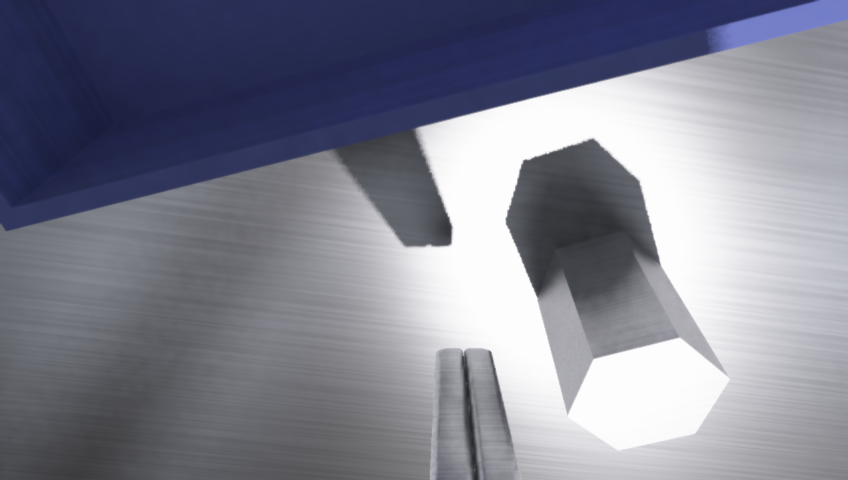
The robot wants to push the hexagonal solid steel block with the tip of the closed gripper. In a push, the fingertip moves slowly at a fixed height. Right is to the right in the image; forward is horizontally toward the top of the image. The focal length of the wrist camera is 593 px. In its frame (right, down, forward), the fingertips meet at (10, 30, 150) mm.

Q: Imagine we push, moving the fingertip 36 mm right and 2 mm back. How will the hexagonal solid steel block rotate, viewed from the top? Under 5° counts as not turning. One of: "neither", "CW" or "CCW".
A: CCW

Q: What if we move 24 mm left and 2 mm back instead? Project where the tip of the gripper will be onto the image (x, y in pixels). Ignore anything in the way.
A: (370, 362)
